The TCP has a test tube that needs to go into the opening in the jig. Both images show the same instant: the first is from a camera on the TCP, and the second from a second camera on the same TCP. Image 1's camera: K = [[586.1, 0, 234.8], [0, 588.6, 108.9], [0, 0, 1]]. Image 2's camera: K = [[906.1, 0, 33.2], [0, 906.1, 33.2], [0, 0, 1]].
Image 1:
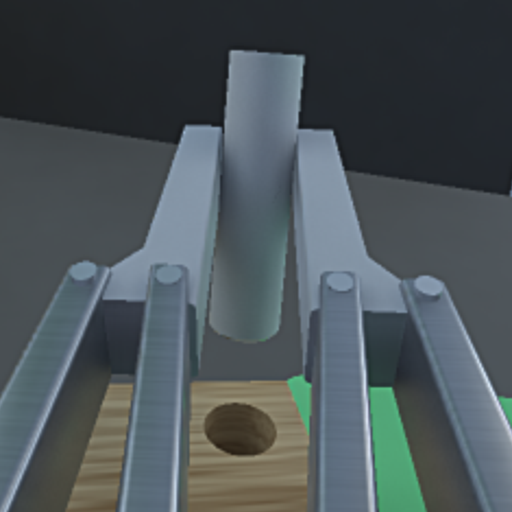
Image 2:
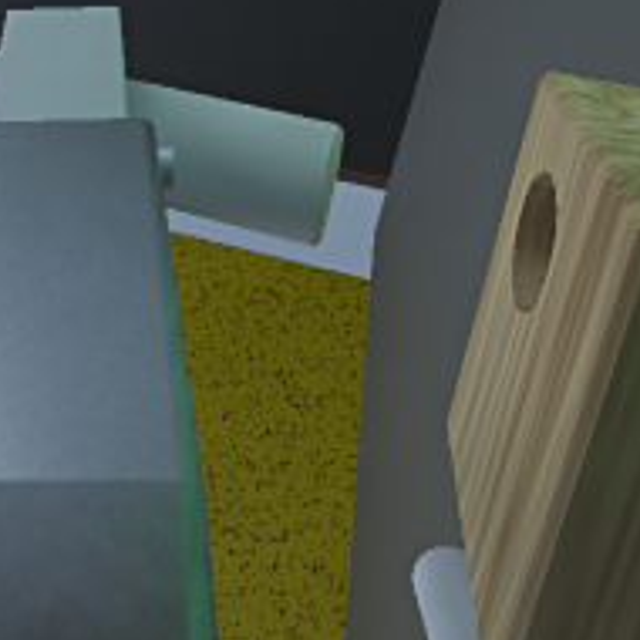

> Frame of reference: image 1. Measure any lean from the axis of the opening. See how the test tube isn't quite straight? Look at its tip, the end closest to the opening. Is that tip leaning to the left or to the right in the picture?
Right
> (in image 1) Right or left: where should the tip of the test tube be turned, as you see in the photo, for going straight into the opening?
left
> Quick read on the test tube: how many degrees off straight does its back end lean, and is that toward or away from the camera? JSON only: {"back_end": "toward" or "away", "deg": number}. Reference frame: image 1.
{"back_end": "away", "deg": 5}
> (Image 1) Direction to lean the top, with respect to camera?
Toward the camera.
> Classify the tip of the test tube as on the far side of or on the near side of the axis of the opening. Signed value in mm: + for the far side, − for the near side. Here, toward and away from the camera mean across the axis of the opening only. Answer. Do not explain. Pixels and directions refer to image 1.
5
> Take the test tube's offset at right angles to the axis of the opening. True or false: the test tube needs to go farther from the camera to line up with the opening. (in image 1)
False
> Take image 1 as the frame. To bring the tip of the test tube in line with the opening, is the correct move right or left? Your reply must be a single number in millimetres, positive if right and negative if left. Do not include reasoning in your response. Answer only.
2
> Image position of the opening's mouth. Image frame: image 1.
(240, 428)
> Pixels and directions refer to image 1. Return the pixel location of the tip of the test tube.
(243, 326)
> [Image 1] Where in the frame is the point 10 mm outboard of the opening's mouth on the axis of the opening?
(244, 395)
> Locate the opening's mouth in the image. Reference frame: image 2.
(533, 241)
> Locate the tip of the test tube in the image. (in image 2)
(332, 187)
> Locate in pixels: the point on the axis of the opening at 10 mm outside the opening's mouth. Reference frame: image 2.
(455, 224)
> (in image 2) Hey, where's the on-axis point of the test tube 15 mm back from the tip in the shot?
(235, 163)
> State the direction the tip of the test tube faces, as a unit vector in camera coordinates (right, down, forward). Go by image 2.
[0.91, 0.19, -0.37]
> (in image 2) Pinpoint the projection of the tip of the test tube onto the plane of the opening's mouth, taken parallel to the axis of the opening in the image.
(524, 229)
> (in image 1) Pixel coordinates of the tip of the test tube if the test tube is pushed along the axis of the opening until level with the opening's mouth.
(233, 413)
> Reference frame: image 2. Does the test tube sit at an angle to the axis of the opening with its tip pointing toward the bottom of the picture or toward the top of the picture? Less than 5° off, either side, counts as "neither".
neither
